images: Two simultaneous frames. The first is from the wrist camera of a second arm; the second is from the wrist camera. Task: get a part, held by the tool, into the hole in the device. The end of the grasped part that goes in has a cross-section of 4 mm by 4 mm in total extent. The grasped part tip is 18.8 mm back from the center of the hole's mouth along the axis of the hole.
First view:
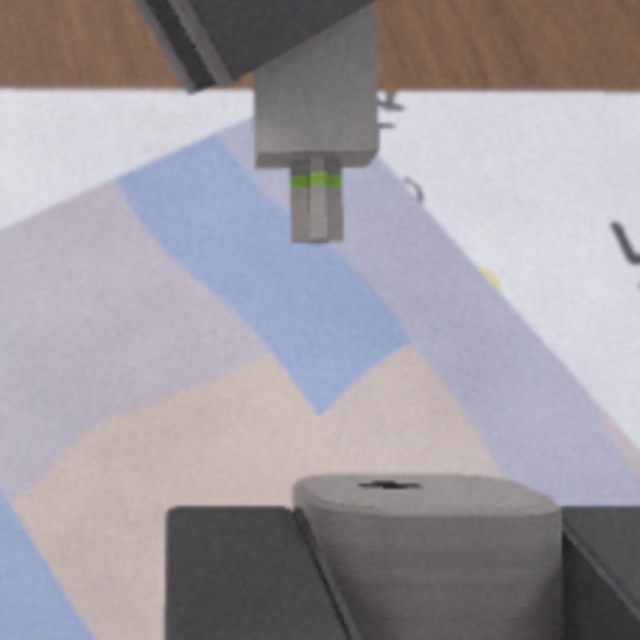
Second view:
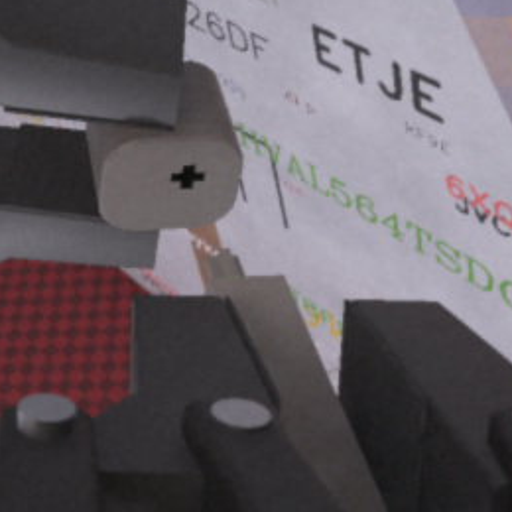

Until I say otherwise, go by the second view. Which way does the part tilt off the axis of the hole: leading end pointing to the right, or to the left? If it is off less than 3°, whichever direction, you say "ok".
Left
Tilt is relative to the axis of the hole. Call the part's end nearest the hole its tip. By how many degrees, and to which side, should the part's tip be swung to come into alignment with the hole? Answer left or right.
5 degrees, right
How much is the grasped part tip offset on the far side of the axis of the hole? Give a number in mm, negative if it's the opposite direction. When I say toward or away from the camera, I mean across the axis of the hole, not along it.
-5.3
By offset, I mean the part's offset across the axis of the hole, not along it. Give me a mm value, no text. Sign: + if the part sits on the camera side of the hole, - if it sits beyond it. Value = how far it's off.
5.3
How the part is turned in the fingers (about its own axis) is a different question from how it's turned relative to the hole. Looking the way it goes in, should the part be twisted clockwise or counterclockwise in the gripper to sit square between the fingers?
It should be twisted counterclockwise in the gripper.
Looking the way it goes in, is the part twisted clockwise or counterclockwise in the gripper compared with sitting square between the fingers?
It's twisted clockwise in the gripper.
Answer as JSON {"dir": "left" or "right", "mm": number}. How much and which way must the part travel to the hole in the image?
{"dir": "left", "mm": 1.2}
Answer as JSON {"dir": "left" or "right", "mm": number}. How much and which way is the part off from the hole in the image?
{"dir": "right", "mm": 1.2}
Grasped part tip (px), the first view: [317, 241]
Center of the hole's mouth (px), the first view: [389, 485]
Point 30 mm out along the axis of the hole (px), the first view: [383, 100]
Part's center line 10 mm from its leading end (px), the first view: [313, 115]
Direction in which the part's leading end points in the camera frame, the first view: [0.00, 0.99, -0.15]
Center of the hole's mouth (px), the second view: [187, 177]
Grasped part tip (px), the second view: [220, 258]
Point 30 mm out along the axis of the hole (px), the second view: [238, 364]
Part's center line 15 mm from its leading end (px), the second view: [261, 364]
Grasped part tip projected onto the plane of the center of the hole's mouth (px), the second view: [189, 148]
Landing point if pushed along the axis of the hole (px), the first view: [320, 486]
